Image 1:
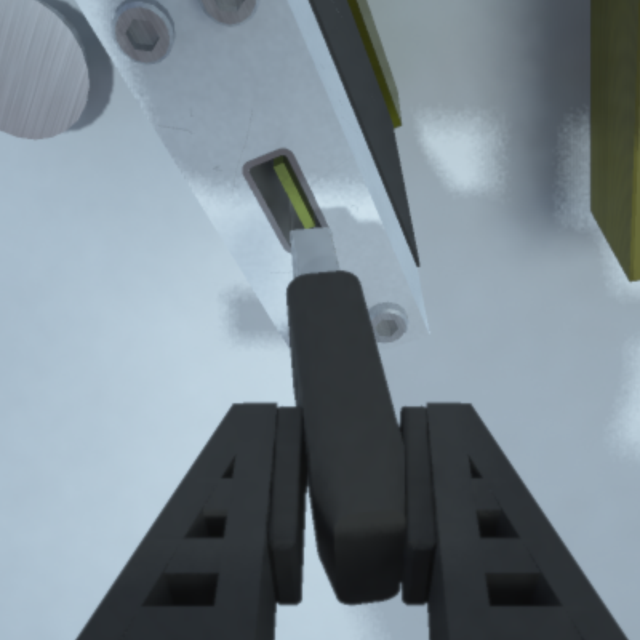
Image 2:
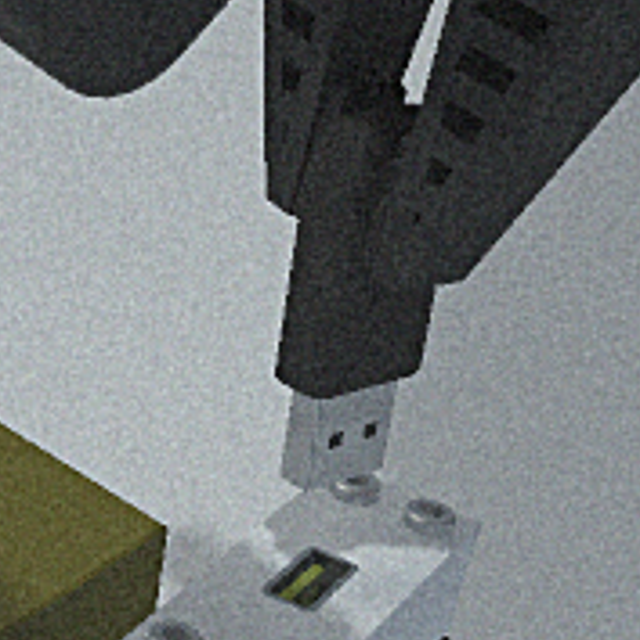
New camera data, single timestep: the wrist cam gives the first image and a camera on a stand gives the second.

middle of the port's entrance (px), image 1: (288, 203)
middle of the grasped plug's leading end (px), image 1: (312, 272)
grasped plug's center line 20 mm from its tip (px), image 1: (335, 388)
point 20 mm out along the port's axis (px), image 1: (290, 305)
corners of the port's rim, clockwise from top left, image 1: (247, 168), (285, 153), (326, 236), (291, 249)
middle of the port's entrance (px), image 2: (310, 579)
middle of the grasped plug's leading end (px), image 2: (330, 473)
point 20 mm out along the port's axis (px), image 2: (353, 425)
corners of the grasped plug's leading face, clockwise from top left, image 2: (277, 477), (354, 454), (383, 470), (305, 493)
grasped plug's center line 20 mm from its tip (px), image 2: (359, 307)
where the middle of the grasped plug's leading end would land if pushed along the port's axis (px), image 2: (305, 565)
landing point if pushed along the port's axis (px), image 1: (309, 214)
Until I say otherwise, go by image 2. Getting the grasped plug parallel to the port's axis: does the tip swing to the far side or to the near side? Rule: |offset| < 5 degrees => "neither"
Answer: neither
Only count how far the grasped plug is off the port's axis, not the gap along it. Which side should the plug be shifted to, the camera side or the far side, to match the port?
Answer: The camera side, 2.8 mm.
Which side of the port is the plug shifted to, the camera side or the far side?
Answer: The far side, 2.8 mm.
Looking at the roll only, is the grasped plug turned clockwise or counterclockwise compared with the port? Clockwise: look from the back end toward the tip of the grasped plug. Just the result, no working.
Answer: clockwise
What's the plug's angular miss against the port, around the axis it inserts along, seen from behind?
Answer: 21 degrees clockwise
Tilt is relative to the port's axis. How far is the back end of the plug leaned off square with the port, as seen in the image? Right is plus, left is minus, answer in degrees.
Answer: -5°
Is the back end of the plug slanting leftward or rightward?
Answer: It slants leftward.
